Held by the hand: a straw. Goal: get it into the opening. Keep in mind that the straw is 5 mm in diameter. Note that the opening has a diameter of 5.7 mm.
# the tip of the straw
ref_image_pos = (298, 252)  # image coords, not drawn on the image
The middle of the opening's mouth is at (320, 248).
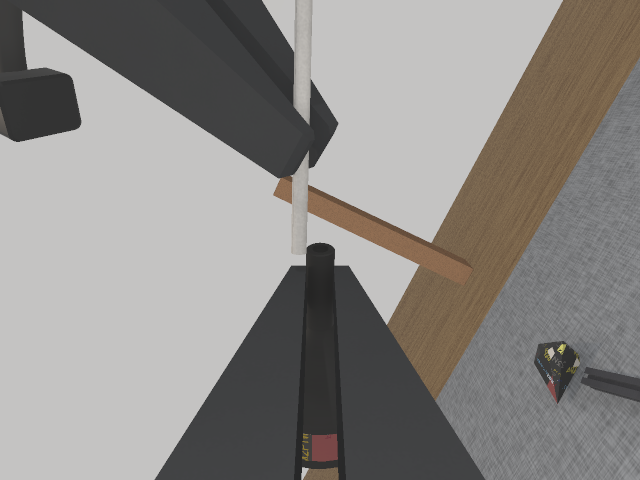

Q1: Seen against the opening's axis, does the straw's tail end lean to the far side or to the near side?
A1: Far side
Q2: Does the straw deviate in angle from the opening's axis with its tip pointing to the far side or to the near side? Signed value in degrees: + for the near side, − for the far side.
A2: +10.6
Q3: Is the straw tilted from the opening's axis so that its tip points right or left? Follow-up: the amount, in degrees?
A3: Left, 1.6°
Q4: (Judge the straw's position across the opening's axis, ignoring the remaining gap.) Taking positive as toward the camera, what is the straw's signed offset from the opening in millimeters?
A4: +7.6 mm
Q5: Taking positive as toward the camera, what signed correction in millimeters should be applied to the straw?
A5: -7.6 mm
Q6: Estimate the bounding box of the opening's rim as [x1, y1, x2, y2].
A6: [312, 244, 328, 252]
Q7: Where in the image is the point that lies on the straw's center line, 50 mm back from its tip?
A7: (302, 92)
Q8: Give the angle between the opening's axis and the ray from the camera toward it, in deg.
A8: 63.0°
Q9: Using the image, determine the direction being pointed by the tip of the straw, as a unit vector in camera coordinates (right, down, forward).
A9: [-0.03, 0.96, 0.26]
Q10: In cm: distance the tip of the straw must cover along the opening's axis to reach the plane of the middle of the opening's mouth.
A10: 0.24 cm
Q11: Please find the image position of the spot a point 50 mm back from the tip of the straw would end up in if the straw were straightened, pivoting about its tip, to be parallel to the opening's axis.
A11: (296, 94)
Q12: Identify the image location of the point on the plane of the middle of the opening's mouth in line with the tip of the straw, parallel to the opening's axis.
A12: (298, 259)
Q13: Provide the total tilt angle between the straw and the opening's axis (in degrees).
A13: 10.8°
